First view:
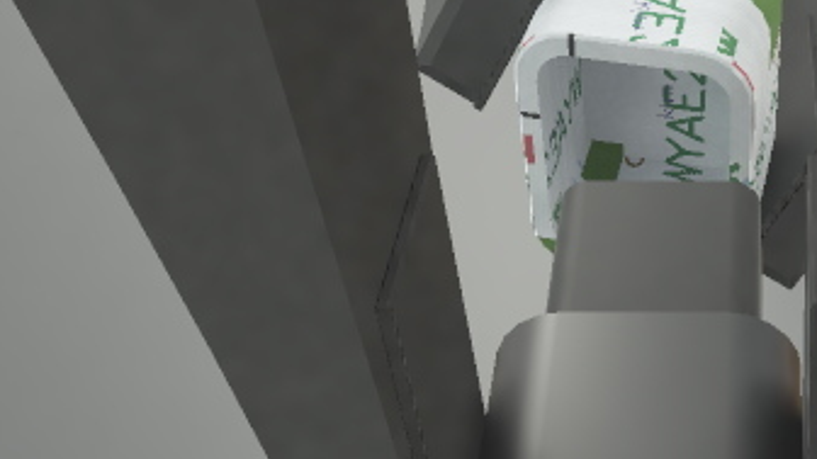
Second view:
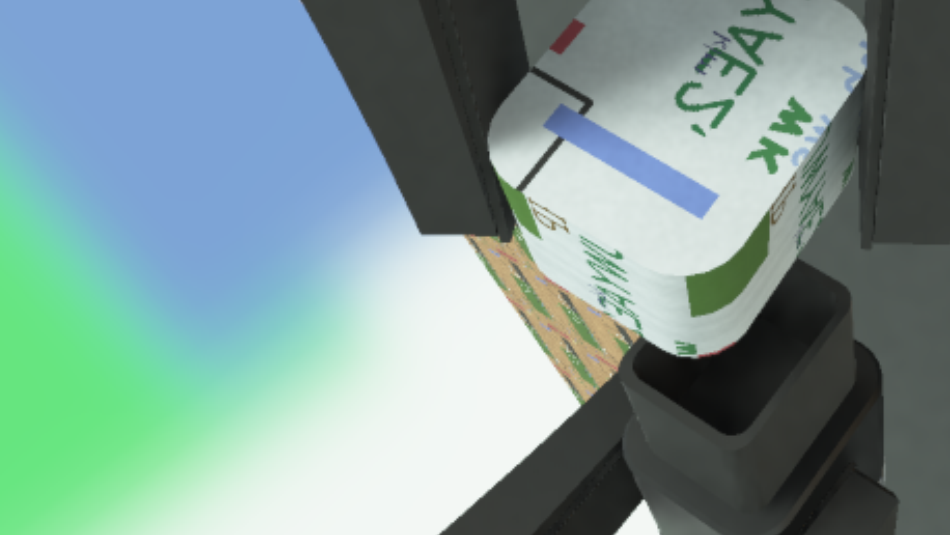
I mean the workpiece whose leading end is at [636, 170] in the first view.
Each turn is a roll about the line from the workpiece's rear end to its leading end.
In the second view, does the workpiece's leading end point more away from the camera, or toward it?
Away
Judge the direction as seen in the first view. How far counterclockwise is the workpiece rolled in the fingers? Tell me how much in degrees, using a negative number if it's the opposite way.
31.0
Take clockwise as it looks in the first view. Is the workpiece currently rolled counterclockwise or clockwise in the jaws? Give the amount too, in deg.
Counterclockwise, 31.0°
